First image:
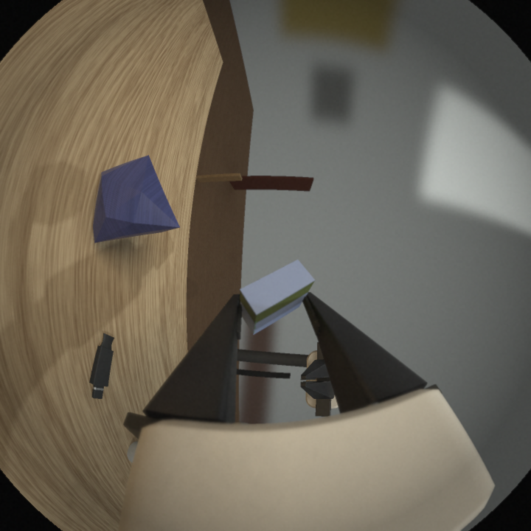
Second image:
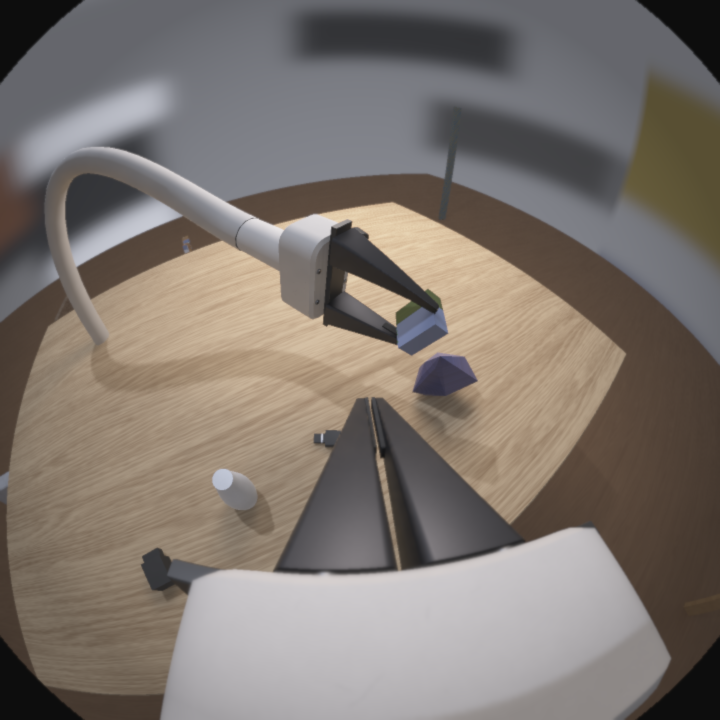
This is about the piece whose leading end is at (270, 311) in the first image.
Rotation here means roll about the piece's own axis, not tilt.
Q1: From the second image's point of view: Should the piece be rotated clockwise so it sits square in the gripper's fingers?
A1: no
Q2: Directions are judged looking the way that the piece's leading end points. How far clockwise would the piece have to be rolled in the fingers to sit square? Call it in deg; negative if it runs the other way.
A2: +30
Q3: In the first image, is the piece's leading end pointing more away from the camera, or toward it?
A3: away
